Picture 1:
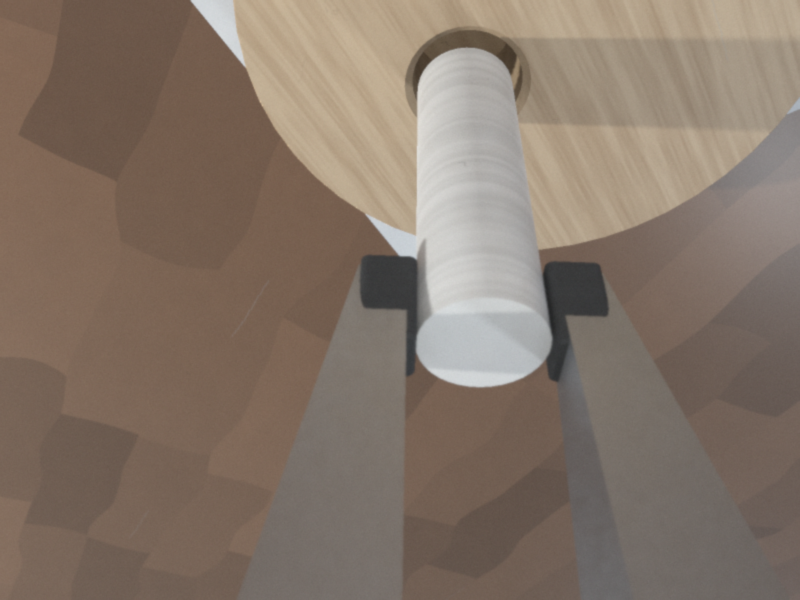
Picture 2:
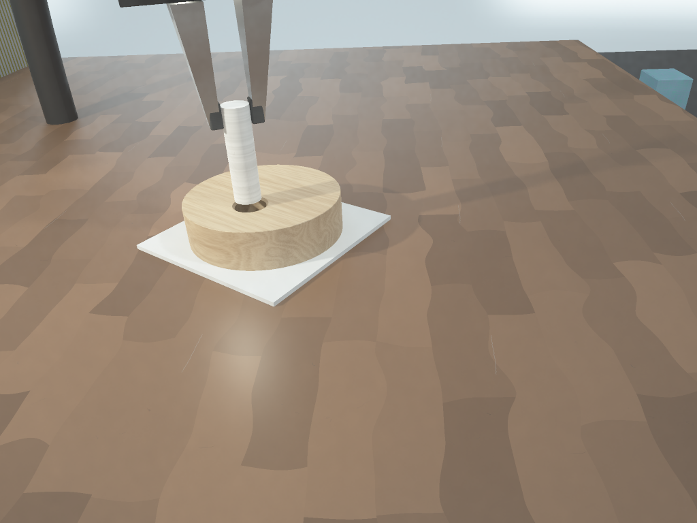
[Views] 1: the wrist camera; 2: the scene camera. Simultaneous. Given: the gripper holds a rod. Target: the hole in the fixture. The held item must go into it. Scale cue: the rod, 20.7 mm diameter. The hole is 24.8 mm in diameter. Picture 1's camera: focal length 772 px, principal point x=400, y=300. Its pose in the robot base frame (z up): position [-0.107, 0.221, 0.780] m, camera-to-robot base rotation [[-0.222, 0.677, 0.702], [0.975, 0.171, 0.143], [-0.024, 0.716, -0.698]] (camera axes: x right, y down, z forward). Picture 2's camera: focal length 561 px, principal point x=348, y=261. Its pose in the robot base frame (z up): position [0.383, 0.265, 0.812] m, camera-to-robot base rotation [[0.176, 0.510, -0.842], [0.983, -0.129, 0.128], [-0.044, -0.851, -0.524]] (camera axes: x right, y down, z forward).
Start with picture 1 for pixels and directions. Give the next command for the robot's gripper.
It's lined up and straight, so guide it straight in.
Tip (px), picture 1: x=464, y=91
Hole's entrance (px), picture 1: x=467, y=85
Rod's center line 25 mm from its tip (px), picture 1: x=469, y=158
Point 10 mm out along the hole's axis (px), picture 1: x=469, y=110
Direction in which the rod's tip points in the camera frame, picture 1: [0.02, -0.72, 0.70]
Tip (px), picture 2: x=248, y=198
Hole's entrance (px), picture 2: x=250, y=204
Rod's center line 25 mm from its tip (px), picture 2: x=243, y=168
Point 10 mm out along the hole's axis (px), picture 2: x=248, y=192
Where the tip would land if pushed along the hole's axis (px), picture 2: x=248, y=204
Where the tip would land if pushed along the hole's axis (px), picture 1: x=464, y=81
